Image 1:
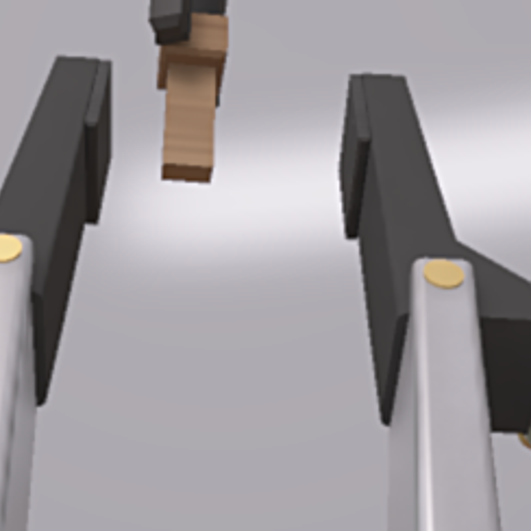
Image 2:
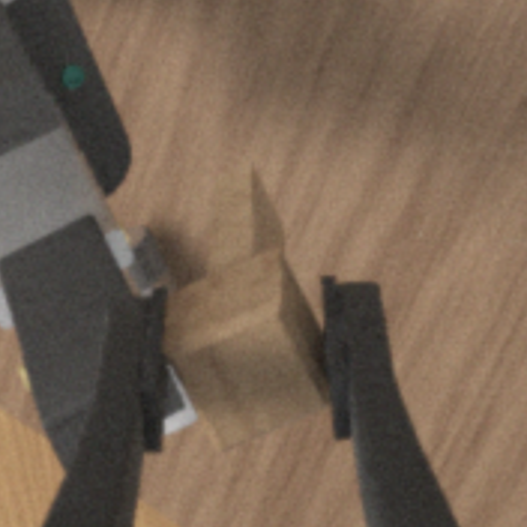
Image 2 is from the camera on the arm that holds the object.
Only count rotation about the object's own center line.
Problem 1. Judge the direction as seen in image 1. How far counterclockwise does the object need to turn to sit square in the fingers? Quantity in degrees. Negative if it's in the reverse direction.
21.8
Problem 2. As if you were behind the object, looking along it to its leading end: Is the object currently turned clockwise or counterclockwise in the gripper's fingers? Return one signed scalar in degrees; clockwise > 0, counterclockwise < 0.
-21.8
